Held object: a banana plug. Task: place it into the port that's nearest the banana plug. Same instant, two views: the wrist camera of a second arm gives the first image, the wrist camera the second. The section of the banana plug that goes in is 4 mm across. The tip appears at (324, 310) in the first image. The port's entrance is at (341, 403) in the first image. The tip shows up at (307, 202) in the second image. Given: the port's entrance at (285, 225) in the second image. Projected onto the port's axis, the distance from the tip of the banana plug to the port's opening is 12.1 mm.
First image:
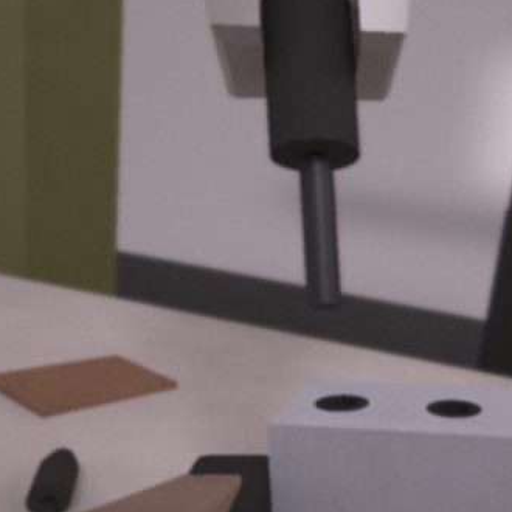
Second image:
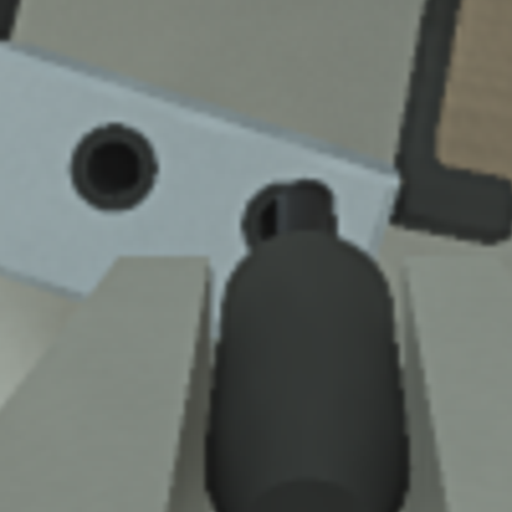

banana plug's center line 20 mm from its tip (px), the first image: (314, 139)
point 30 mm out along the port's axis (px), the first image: (337, 149)
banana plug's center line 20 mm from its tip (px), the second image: (307, 327)
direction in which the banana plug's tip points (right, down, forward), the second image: [0.00, -0.17, 0.98]
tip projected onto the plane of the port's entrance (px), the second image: (311, 188)
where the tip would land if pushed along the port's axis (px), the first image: (327, 411)

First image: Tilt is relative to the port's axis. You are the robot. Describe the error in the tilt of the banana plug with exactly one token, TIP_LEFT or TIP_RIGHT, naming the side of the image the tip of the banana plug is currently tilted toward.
TIP_RIGHT

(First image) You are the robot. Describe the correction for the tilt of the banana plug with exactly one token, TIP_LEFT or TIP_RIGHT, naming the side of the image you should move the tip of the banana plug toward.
TIP_LEFT

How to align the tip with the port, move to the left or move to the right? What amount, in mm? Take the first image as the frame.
1.8 mm right

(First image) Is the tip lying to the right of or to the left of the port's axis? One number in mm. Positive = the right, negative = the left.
-1.8

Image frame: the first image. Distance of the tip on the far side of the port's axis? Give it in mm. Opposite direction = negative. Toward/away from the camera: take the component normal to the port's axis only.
-2.9

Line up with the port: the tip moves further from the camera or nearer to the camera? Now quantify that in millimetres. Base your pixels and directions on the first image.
2.9 mm further

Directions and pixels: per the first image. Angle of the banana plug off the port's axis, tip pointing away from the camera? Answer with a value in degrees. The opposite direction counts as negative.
-16

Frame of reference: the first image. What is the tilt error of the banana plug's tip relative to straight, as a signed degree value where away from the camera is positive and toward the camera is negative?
-16°

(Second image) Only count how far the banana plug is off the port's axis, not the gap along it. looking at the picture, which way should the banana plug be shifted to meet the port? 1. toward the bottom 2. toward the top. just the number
1
